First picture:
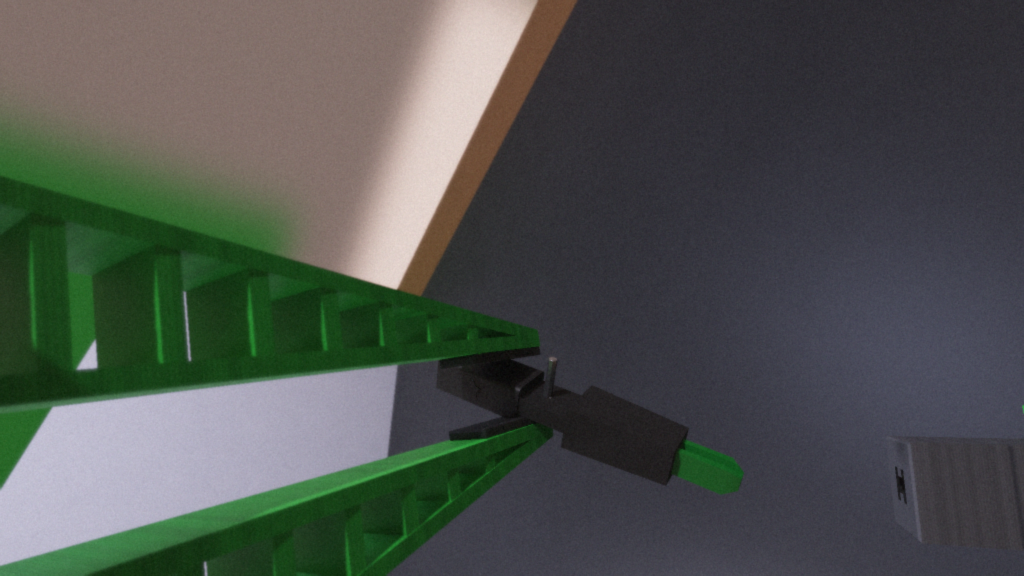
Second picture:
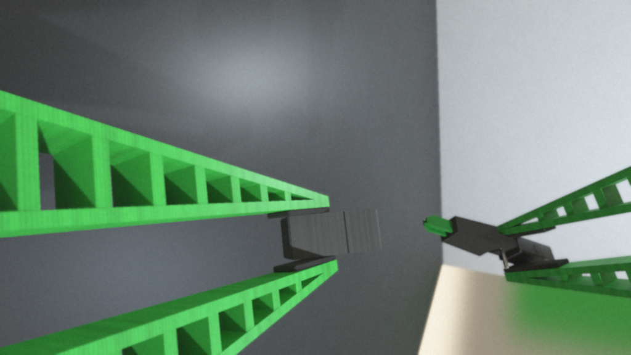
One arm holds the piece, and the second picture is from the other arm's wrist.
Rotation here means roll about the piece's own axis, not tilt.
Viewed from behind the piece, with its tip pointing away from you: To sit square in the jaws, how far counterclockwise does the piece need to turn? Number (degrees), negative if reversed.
17.0
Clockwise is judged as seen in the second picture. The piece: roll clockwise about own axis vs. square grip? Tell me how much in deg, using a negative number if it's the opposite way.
-17.0
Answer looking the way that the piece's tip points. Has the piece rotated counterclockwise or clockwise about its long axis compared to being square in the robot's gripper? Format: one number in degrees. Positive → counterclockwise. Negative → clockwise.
-17.0
